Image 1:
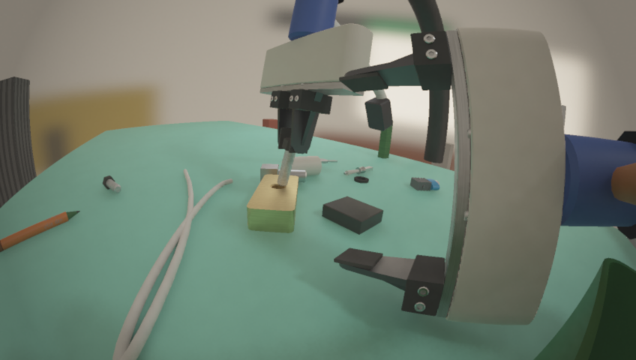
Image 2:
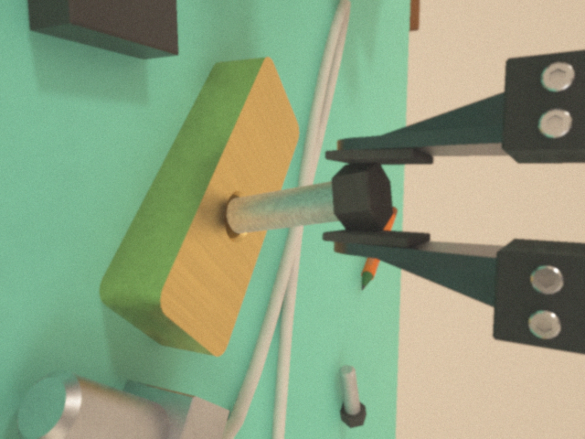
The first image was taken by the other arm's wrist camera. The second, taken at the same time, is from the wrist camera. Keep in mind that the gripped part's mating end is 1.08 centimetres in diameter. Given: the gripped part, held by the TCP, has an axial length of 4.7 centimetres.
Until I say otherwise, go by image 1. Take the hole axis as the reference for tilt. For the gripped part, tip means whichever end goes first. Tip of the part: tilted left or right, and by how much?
Left by 11.8°

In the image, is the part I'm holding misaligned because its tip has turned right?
No

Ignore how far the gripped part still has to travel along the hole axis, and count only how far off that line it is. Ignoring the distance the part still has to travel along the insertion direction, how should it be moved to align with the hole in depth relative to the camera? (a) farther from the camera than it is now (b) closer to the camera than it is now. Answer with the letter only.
b

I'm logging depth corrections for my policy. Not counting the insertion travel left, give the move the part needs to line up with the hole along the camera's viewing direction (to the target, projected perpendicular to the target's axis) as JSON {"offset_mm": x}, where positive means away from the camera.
{"offset_mm": -1.8}

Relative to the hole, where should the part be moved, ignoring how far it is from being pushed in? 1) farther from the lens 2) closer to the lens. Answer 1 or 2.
2

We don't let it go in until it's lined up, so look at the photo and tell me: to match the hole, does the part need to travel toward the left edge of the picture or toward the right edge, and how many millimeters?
Toward the left edge, 3.6 mm

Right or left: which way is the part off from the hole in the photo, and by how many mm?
Right, 3.6 mm

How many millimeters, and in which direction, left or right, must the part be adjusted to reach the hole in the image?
3.6 mm, left

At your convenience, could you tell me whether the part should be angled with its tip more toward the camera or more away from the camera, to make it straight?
Toward

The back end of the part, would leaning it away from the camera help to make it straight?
Yes
